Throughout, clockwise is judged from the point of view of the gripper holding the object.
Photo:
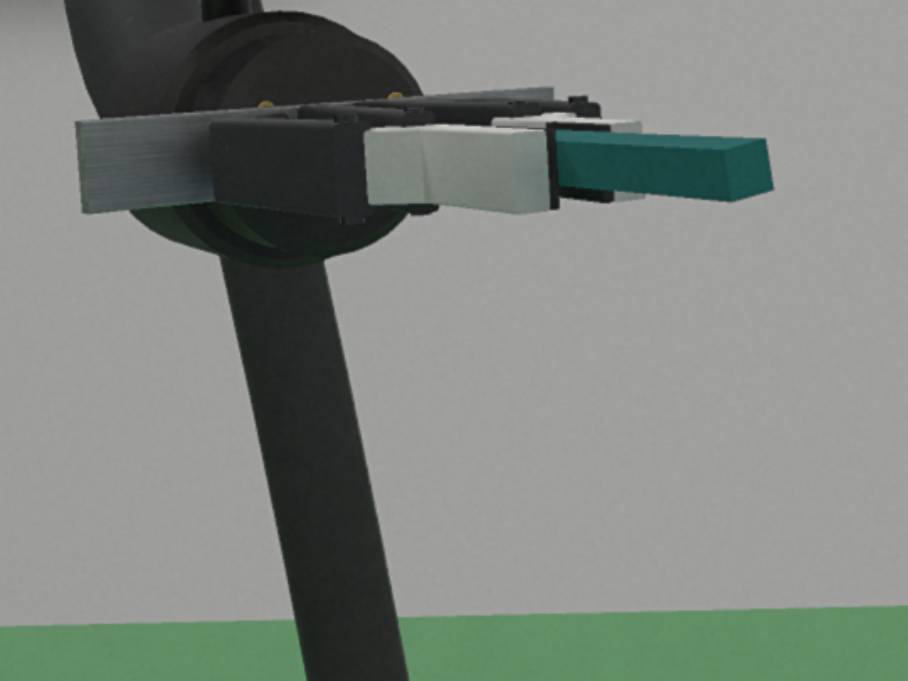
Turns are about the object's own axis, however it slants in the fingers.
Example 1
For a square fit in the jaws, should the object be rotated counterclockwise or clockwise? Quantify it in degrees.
counterclockwise, 7.3°
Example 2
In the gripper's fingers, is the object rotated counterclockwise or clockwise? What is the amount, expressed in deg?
clockwise, 7.3°
